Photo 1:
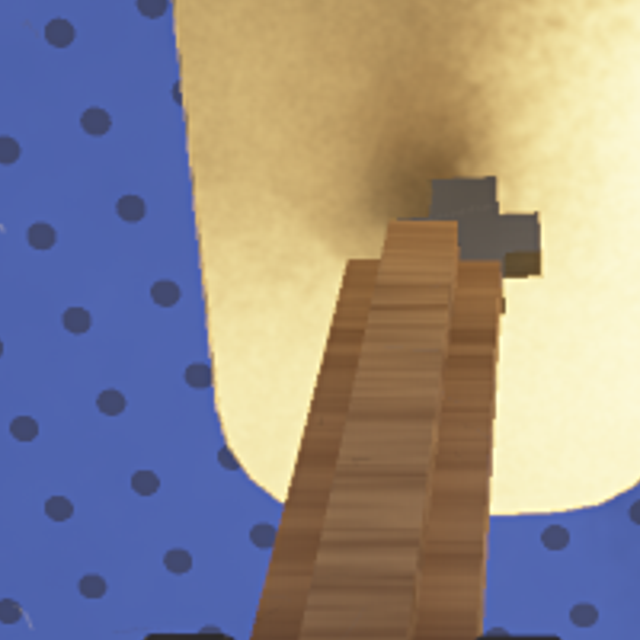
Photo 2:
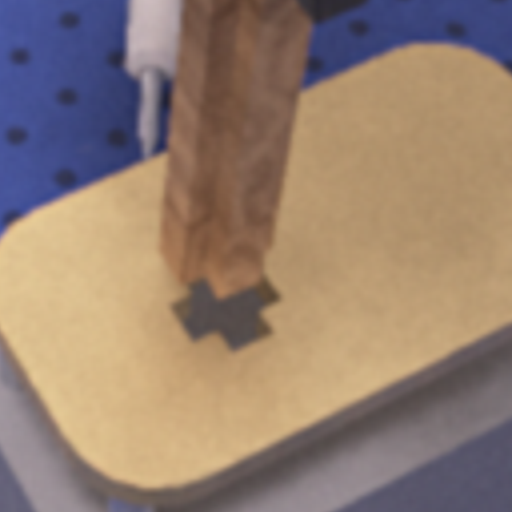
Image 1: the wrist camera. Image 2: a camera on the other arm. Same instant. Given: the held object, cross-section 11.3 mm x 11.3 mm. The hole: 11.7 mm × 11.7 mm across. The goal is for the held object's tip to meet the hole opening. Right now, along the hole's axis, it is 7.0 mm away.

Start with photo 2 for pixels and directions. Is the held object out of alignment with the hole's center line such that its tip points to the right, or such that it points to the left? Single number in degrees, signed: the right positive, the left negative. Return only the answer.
0
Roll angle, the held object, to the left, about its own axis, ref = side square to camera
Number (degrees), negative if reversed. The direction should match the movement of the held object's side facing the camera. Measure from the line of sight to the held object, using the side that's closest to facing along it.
-35
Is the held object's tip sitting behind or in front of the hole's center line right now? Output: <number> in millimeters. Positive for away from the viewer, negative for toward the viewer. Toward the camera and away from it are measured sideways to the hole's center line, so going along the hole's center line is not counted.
2.1
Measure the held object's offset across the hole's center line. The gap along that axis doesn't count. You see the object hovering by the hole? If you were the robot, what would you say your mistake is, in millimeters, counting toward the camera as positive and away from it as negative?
-2.1 mm
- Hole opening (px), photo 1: (466, 248)
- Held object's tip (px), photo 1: (424, 291)
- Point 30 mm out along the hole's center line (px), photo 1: (445, 447)
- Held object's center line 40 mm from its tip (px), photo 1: (374, 620)
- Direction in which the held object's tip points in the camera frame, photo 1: [0.00, -0.23, 0.97]
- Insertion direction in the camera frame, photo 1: [0.00, -0.23, 0.97]
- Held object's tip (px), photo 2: (214, 249)
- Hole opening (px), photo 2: (225, 302)
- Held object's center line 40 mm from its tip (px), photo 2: (247, 12)
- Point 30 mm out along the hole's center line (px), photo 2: (249, 141)
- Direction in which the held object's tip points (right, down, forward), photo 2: [0.02, 0.63, 0.77]
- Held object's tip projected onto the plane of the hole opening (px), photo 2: (210, 283)
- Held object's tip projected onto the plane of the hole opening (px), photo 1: (430, 252)
